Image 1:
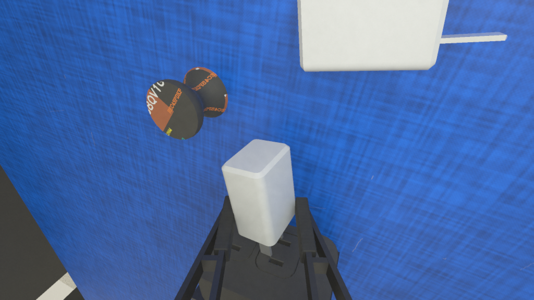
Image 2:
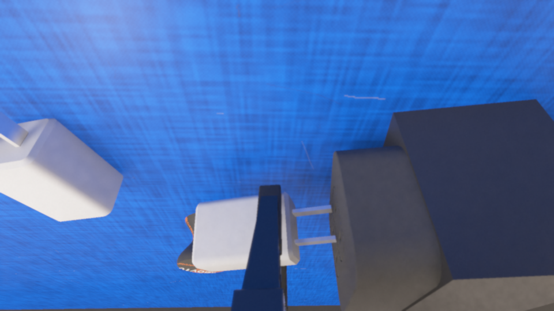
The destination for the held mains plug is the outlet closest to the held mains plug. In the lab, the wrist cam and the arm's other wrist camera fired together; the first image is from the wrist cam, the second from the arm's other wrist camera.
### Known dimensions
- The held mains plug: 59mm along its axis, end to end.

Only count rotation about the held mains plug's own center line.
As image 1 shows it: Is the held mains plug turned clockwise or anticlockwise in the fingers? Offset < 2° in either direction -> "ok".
clockwise
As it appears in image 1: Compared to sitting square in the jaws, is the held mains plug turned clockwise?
yes
